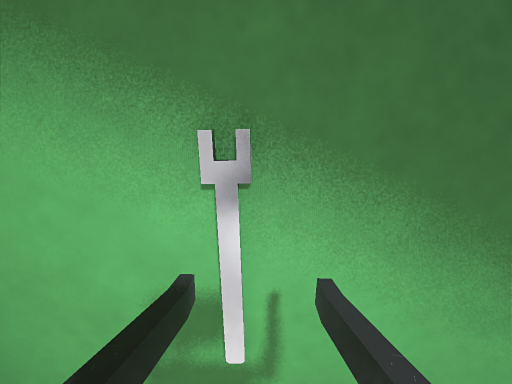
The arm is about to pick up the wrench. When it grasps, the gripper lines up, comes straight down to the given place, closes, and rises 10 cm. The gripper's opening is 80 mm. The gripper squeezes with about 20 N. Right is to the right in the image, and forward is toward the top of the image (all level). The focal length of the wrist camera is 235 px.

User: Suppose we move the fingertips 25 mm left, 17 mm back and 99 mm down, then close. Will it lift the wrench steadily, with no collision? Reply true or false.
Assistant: true

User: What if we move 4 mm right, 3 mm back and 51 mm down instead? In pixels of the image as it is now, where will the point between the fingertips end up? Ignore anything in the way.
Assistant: (261, 256)

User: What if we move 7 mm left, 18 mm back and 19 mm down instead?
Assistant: (246, 294)

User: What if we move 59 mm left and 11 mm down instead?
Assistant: (172, 279)

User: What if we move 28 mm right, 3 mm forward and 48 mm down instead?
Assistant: (289, 252)
